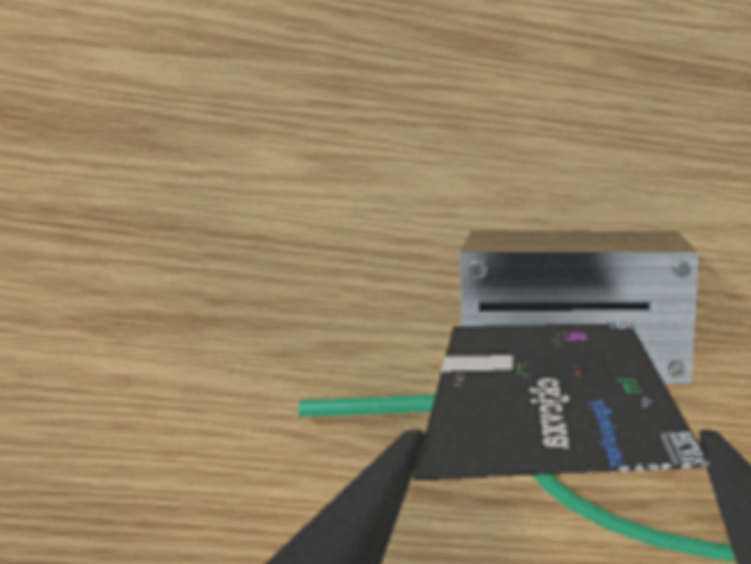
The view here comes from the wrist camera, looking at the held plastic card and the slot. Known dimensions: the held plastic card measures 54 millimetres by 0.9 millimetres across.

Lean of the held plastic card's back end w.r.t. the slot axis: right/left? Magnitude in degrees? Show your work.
Tip at [543, 325]
50 mm back along its center line: [553, 392]
If it were straight, that would be at [544, 396]
The difference has a component of 9.2 px right
At about 4.31 px/mm, that's 9.2 / 4.31 = 2.1 mm
Its back end leans asin(2.1 / 50) = 2° that way, so its tip points left
=> right, 2 degrees
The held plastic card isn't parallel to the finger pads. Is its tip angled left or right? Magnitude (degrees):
left, 5 degrees
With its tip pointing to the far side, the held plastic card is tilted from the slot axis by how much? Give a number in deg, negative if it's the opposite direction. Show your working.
If it were straight, the held plastic card would be seen about 19° from end-on
It's seen about 18° from end-on
Its back end leans 19 - 18 = 1° to the near side, so its tip points to the far side
=> 1
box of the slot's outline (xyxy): [477, 301, 650, 311]
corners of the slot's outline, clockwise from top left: [477, 302], [650, 301], [649, 311], [477, 311]
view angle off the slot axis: 18 degrees
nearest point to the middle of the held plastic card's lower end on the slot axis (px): [566, 323]
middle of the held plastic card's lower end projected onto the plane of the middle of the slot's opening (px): [543, 308]
